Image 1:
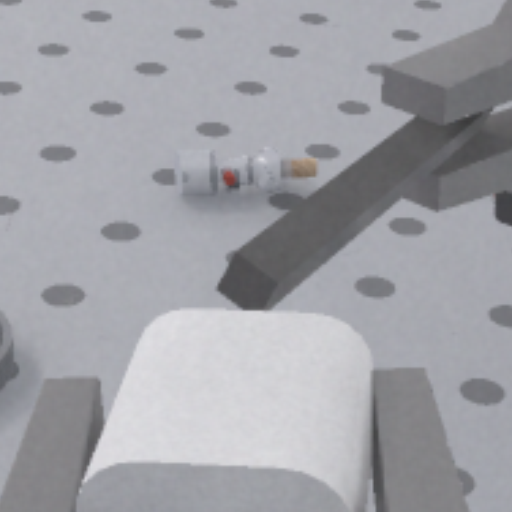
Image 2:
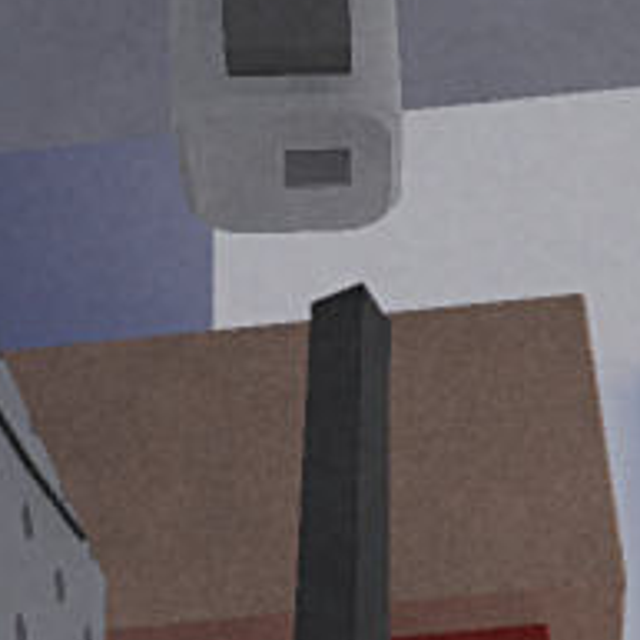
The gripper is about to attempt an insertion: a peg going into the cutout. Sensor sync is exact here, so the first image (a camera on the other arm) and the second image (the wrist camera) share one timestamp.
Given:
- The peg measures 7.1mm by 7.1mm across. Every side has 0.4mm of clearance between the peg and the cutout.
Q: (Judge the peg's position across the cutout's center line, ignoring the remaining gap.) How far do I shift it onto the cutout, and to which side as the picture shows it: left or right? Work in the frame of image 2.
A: 3 mm to the left

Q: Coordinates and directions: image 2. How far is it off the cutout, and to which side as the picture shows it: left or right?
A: 3 mm to the right

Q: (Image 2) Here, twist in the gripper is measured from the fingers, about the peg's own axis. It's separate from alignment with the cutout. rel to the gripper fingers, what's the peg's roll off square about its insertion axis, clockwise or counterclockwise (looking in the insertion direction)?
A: counterclockwise

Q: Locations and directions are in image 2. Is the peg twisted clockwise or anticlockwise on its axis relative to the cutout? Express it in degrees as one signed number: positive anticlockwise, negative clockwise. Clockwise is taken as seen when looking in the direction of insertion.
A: +27.6

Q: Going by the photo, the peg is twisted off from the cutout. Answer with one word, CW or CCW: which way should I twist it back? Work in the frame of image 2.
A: CW

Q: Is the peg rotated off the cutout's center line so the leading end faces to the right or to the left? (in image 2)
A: Right

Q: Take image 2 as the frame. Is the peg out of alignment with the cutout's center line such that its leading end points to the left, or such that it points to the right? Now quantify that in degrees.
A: 3.2 degrees right

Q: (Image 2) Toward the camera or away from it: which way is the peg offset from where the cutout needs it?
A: Away

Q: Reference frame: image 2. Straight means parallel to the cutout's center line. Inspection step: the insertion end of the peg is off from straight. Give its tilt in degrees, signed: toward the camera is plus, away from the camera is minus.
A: -21.1°
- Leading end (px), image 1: (246, 286)
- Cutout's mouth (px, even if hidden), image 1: (266, 379)
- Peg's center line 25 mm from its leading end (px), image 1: (331, 218)
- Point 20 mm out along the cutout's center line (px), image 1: (286, 297)
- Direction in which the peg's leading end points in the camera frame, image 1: [-0.44, 0.41, -0.80]
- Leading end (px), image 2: (350, 312)
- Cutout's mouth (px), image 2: (315, 169)
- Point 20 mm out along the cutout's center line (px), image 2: (322, 318)
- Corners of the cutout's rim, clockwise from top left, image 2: (281, 152), (348, 150), (348, 186), (284, 188)
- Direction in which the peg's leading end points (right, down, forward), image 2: [-0.02, -0.76, 0.65]
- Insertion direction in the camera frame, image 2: [-0.06, -0.94, 0.33]
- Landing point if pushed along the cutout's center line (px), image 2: (344, 190)
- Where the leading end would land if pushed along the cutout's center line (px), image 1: (226, 354)

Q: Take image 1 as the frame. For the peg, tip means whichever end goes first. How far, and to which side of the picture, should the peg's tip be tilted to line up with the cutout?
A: 21.2° to the right
